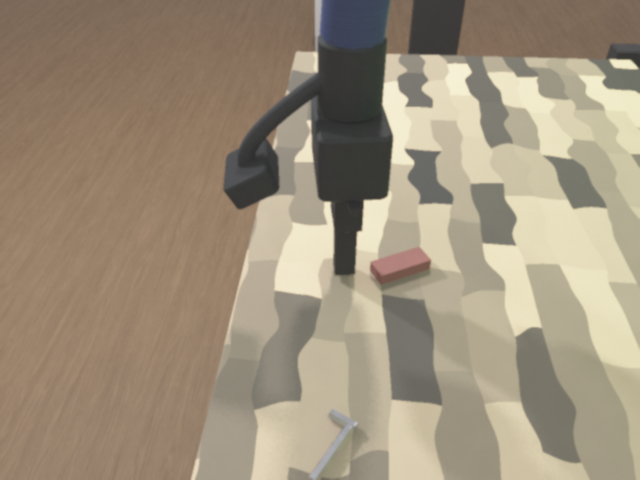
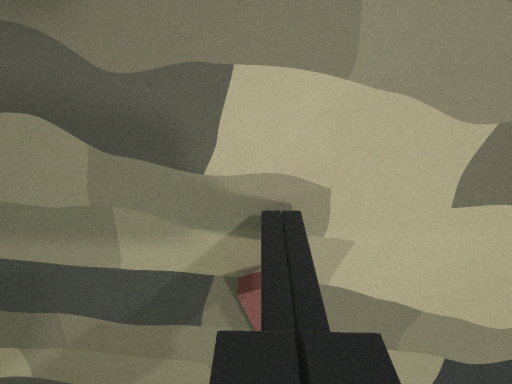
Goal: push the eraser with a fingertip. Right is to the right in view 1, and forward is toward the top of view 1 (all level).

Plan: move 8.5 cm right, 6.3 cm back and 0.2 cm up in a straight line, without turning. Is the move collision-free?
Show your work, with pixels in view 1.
Path of the gripper's tip: (344, 269) to (440, 314)
Height above the table: 0.4 cm to 0.7 cm
After 2.7 cm, a finger hits the eraser at (376, 268).
Answer: No
